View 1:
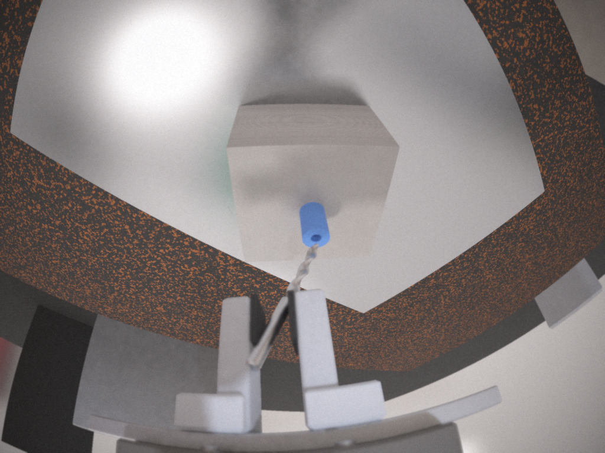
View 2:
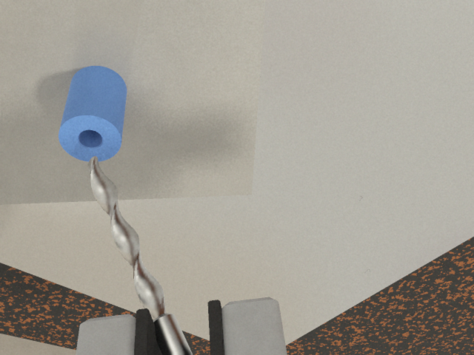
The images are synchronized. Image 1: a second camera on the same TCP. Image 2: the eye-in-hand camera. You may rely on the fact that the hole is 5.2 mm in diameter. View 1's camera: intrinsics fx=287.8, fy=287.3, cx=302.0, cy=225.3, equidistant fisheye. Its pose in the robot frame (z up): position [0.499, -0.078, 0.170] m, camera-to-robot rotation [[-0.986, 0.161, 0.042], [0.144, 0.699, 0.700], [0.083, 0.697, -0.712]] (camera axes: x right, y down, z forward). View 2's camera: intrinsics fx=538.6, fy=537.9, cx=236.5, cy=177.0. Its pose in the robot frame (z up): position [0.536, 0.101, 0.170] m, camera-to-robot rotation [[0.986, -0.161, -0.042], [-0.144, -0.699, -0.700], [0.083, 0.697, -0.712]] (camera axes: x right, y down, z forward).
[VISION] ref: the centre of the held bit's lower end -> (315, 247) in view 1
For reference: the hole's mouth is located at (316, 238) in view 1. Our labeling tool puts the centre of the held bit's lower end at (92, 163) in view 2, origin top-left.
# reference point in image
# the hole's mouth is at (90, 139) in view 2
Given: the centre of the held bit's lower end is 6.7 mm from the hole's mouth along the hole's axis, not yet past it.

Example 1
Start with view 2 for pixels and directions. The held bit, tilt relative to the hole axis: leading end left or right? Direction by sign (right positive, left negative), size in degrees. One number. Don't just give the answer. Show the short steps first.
Leading end at (92, 163)
30 mm back along its center line: (144, 280)
If it were straight, that would be at (74, 276)
The difference has a component of 71.7 px right
At about 5.43 px/mm, that's 71.7 / 5.43 = 13.2 mm
Its back end leans asin(13.2 / 30) = 26° that way, so its leading end points left
So: -26
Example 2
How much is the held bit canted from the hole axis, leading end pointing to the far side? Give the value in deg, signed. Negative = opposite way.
-8
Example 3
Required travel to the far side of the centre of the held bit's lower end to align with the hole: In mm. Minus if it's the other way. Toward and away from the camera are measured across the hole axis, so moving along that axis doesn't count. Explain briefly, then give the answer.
View 2: leading end at (92, 163), hole at (90, 139)
View 1: leading end at (315, 247), hole at (316, 238)
Let g be the gap along the axis, d the offset away from view 2's camera, and s the offset to the right in view 2
s ≈ 1.3 mm
In view 2 it looks 5.0 mm out along the axis: 0.66 g + 0.75 d - 0.01 s = 5.0
In view 1 it looks 4.0 mm out along the axis: 0.74 g - 0.61 d - 0.29 s = 4.0
Solving: g = 6.6 mm, d = 0.9 mm
So: -0.9
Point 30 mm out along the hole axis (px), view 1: (324, 289)
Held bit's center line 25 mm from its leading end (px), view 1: (299, 279)
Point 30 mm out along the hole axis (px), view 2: (72, 243)
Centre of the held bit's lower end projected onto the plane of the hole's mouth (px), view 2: (95, 143)
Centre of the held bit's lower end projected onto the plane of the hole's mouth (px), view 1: (314, 236)
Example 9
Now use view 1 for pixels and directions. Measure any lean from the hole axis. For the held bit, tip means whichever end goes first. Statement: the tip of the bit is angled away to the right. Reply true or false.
true
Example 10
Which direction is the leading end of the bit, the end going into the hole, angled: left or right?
right
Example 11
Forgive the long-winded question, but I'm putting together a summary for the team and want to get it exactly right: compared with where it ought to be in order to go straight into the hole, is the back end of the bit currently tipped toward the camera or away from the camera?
Toward
